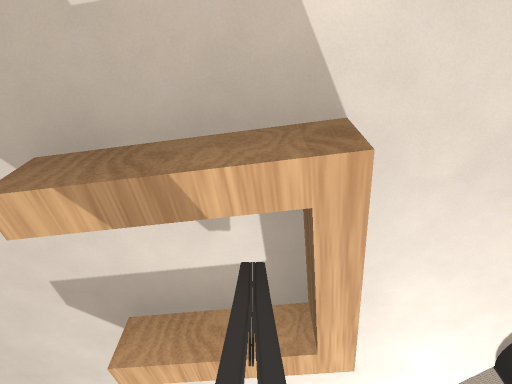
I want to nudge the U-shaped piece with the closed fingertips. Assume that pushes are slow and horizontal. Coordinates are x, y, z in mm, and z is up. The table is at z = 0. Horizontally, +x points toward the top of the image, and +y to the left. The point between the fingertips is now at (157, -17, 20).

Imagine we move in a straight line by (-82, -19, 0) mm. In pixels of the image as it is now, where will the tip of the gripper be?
(281, 363)

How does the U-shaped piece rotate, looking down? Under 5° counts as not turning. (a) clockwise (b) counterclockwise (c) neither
c

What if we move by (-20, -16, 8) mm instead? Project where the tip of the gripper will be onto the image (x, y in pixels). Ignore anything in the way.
(283, 316)

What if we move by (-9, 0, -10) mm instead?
(252, 272)

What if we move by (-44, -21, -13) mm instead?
(286, 309)

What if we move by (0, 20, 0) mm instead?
(211, 276)

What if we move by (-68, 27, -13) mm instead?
(212, 331)
